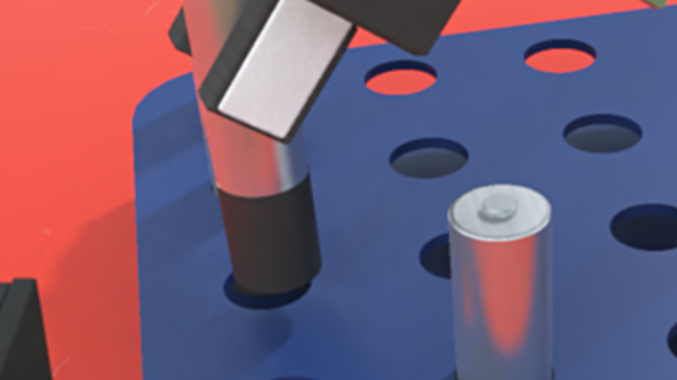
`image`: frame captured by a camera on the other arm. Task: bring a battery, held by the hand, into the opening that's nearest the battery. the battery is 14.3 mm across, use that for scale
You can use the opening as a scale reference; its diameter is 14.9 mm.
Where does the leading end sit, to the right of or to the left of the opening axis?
Right

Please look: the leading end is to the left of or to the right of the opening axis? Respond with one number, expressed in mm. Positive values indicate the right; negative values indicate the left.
2

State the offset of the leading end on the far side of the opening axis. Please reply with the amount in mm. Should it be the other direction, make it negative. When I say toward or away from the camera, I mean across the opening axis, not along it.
-7

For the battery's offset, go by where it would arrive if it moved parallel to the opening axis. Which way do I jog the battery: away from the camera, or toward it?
away
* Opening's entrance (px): (267, 283)
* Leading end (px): (277, 269)
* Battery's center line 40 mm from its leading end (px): (240, 37)
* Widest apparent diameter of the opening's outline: 89 px
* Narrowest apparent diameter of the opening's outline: 50 px
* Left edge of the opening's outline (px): (223, 289)
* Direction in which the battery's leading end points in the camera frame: [0.08, 0.77, 0.63]

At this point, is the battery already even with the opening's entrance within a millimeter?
No
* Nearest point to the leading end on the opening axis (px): (262, 247)
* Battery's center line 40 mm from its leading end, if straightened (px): (244, 37)
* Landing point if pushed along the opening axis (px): (283, 305)
